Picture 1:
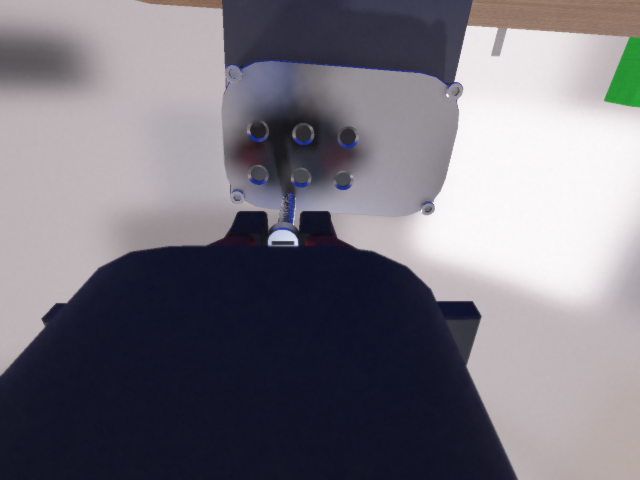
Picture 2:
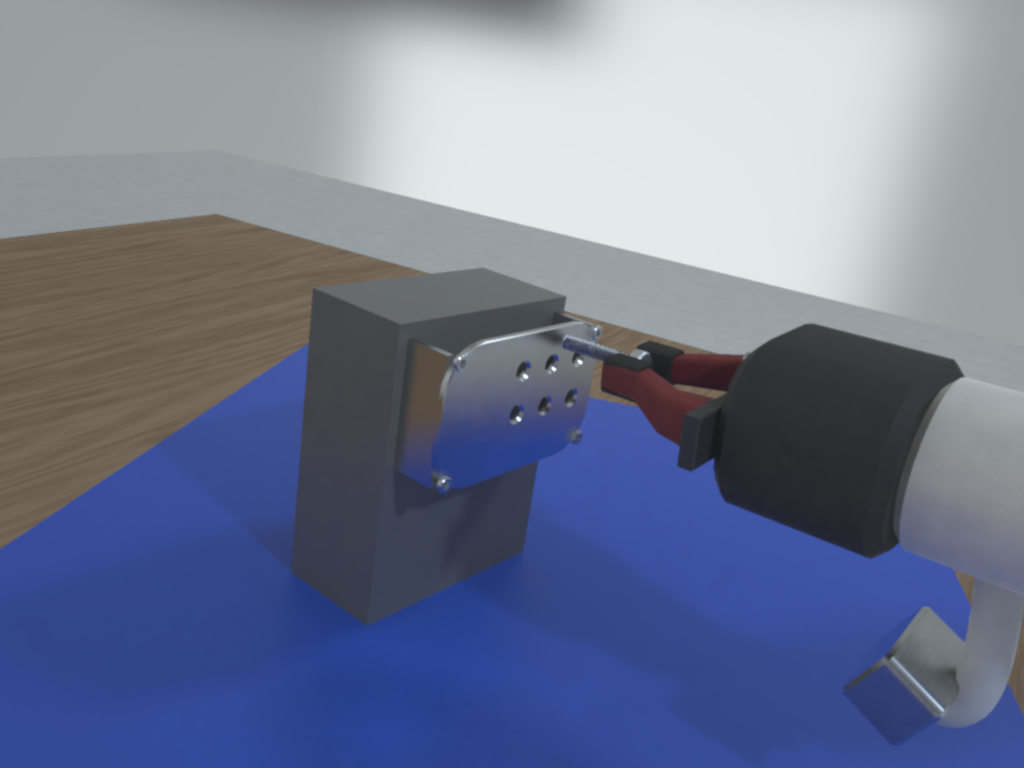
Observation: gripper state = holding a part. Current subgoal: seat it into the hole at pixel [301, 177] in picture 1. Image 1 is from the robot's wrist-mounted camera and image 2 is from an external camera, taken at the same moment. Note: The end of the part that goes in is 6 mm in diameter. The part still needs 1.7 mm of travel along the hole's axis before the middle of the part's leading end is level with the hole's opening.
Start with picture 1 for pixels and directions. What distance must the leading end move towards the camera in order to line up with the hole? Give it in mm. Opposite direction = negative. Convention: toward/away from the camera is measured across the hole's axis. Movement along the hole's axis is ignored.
9
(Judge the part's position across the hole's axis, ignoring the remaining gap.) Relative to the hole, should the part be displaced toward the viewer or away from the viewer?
Toward the viewer
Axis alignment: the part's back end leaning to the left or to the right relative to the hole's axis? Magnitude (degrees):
0°
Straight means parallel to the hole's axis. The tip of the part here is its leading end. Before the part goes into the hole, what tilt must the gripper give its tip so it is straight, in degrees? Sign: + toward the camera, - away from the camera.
-3°
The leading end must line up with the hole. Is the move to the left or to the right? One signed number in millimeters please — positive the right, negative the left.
4
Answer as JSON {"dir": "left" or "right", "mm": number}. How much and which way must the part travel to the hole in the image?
{"dir": "right", "mm": 4}
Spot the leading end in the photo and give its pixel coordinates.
(289, 199)
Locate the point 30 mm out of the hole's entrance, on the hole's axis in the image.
(299, 204)
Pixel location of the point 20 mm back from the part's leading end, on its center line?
(286, 220)
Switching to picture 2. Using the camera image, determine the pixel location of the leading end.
(565, 342)
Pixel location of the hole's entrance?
(551, 363)
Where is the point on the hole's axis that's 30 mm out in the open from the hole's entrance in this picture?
(612, 388)
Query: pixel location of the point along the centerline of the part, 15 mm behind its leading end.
(596, 351)
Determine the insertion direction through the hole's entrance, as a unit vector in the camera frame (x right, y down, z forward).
[-0.75, -0.32, 0.57]
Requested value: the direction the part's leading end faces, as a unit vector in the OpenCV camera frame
[-0.76, -0.28, 0.58]
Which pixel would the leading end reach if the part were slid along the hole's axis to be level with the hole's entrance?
(562, 340)
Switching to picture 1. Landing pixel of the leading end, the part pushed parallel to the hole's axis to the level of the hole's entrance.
(289, 197)
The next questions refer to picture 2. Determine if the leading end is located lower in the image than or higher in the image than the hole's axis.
higher
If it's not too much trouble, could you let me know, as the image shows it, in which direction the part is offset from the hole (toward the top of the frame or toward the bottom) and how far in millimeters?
Toward the top of the frame, 10 mm
